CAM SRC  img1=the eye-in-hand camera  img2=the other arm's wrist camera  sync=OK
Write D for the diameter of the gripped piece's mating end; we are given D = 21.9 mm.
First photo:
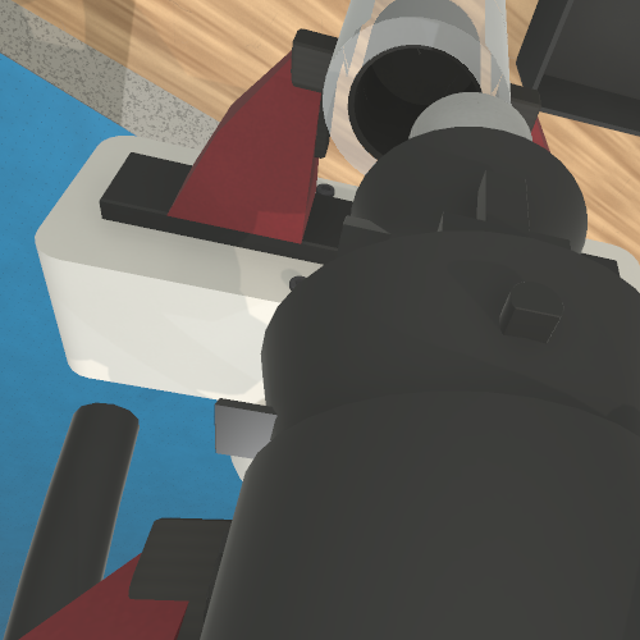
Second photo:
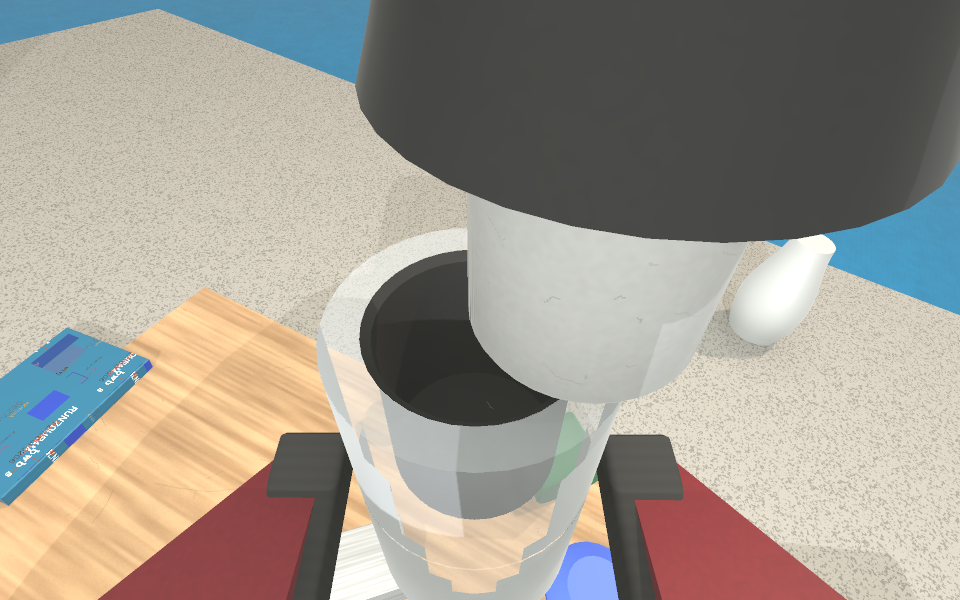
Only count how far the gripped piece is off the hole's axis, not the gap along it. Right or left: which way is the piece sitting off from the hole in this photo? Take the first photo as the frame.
right
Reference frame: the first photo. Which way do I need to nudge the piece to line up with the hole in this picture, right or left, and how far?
Left, 9.8 mm
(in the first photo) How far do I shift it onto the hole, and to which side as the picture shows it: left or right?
9.8 mm to the left
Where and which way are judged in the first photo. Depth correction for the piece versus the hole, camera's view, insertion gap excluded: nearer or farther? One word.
nearer
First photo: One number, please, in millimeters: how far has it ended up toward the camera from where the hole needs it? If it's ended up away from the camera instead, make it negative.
-3.5 mm
